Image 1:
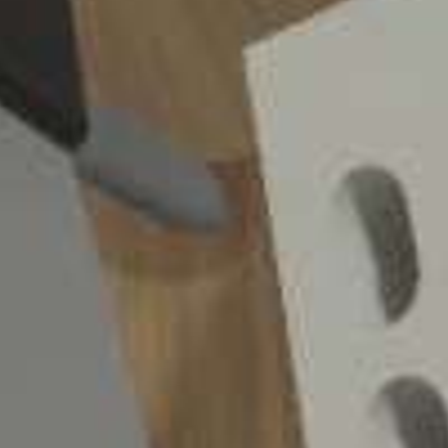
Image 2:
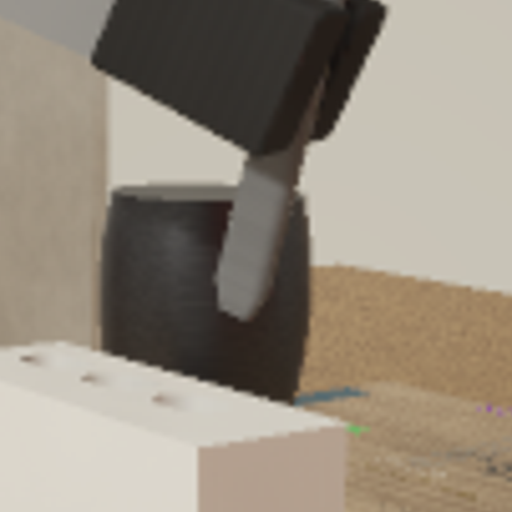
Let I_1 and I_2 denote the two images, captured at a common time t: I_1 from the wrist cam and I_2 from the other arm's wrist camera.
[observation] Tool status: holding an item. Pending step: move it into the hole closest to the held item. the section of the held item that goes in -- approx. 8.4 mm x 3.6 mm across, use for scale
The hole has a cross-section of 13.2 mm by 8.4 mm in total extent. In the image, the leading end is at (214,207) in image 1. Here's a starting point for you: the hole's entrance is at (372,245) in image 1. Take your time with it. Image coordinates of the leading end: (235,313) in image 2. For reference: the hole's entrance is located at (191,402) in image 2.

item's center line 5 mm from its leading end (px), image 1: (167,181)
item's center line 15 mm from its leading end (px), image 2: (261,211)
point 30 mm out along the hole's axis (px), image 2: (197,186)
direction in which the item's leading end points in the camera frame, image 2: [-0.24, 0.91, 0.35]
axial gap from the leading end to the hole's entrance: 12.4 mm
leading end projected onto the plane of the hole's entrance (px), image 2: (233,401)
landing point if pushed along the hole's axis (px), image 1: (318,236)

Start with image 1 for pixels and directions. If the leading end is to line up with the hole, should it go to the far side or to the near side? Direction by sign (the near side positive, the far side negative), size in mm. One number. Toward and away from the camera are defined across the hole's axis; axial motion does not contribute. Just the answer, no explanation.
5.8

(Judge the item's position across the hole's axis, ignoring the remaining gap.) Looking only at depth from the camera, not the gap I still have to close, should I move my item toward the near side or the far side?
Toward the near side.

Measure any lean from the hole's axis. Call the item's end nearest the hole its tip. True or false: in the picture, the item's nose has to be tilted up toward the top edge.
True

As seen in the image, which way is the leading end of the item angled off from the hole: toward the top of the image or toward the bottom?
bottom

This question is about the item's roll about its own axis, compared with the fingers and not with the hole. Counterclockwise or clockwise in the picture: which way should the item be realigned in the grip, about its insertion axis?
counterclockwise

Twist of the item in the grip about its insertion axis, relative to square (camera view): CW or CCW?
CW

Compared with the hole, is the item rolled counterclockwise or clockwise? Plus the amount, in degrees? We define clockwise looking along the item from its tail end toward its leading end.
counterclockwise, 16 degrees

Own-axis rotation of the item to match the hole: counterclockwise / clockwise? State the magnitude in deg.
clockwise, 16 degrees

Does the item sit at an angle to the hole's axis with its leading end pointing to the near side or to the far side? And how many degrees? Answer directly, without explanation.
near side, 10 degrees

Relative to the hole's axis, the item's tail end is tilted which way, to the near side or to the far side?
far side

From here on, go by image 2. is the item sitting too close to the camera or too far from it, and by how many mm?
too far from the camera, 1.5 mm
